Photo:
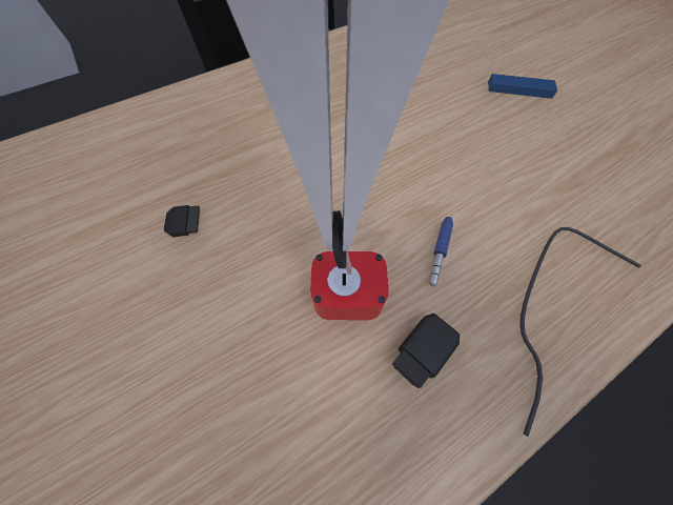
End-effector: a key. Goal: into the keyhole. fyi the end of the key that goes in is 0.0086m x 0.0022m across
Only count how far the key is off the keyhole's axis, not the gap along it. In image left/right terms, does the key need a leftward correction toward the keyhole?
Yes
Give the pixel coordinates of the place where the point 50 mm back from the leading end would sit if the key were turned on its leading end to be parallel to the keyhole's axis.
(352, 228)
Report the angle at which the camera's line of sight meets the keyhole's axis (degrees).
22°
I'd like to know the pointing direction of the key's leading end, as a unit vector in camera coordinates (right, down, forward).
[0.16, 0.42, 0.89]
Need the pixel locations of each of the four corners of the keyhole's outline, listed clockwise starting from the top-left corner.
(342, 273), (346, 273), (346, 285), (342, 285)
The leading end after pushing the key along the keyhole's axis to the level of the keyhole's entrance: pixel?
(349, 280)
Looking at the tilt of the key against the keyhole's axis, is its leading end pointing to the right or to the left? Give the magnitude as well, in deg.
Right, 9°
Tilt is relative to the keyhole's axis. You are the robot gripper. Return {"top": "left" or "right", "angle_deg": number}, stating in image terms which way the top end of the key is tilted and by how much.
{"top": "left", "angle_deg": 9}
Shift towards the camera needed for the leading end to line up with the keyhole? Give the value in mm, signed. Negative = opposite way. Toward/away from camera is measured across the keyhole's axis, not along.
-0.7
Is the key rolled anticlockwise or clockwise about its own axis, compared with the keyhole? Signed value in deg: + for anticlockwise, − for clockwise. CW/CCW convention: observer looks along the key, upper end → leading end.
0
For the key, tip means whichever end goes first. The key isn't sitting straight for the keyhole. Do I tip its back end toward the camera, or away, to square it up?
Away
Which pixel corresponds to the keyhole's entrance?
(344, 279)
